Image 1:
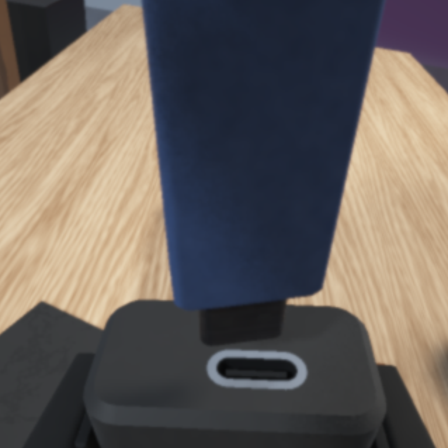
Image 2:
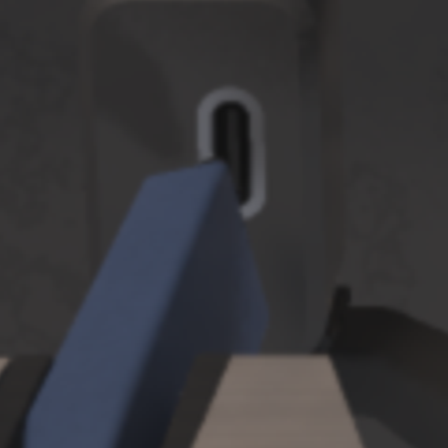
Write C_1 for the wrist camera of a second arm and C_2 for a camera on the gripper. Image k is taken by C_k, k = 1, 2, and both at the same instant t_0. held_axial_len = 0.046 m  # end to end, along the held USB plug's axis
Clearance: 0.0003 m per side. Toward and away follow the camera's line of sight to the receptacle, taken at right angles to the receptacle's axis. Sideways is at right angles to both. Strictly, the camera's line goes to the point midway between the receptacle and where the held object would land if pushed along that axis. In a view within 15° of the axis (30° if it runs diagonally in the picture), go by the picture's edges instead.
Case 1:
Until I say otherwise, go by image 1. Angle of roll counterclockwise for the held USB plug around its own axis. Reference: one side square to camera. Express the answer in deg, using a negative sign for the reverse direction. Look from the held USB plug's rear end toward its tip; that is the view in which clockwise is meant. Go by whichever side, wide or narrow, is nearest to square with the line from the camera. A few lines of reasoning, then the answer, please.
Across its tip, its midline runs from (200, 339) to (281, 329)
Square to the camera, that would run from (200, 332) to (282, 336)
So it's rolled about 14° counterclockwise
Answer: 14
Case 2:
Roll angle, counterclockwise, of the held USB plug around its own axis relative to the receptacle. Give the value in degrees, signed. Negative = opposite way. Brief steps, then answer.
Across its tip, its midline runs from (200, 339) to (281, 329)
Matched to the receptacle, that would run from (200, 332) to (282, 336)
So it's rolled about 13° counterclockwise
Answer: 13
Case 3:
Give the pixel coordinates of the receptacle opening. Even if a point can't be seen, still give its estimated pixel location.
(256, 369)
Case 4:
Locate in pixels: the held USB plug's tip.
(241, 334)
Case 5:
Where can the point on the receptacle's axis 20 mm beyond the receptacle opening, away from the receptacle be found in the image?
(271, 207)
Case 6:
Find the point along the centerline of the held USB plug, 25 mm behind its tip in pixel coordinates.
(255, 50)
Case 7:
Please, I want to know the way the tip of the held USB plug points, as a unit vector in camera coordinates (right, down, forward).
[-0.01, 0.72, 0.69]
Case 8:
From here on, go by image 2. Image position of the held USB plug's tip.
(223, 207)
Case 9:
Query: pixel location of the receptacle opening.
(231, 154)
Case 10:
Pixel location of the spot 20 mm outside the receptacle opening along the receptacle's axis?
(184, 269)
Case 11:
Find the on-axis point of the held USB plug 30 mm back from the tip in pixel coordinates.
(143, 412)
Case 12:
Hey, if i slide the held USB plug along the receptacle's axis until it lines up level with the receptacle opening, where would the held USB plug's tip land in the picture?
(236, 176)
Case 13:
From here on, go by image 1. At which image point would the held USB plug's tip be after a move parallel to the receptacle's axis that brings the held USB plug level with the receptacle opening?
(239, 370)
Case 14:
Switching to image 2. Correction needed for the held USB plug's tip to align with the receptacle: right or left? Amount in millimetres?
Left, 1.0 mm
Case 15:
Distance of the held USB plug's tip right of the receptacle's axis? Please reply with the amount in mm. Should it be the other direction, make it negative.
1.0
